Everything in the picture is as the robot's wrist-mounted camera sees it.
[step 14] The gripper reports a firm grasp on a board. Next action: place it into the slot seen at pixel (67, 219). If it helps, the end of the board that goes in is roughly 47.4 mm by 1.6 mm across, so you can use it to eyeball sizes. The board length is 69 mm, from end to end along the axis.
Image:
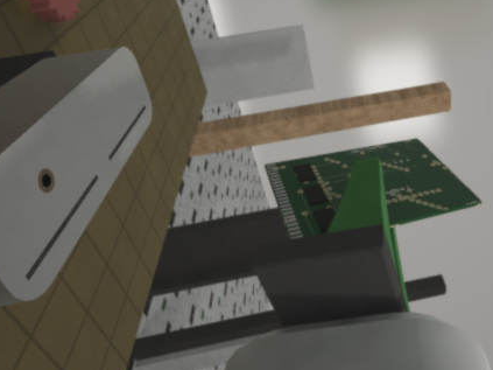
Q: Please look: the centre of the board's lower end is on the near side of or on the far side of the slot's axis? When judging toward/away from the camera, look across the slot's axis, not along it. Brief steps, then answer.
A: Leading end at [276, 202], slot at [67, 219]
Gap along the axis ≈ 66.4 mm
Pushed straight in, it lands at [77, 240]
Its miss has a component of 8.8 px to the far side
Scale that way ≈ 1.9 px/mm
Offset = 8.8 / 1.9 = 4.6 mm
Answer: Far side

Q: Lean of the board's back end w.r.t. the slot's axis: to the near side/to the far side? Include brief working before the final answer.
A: If it were straight, the board would be seen about 82° from end-on
It's seen about 98° from end-on
Its back end leans 98 - 82 = 16° to the far side, so its leading end points to the near side
Answer: Far side

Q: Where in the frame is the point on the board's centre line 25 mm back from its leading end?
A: [344, 188]

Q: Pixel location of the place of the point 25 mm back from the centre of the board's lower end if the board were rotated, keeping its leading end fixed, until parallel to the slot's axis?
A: [347, 188]
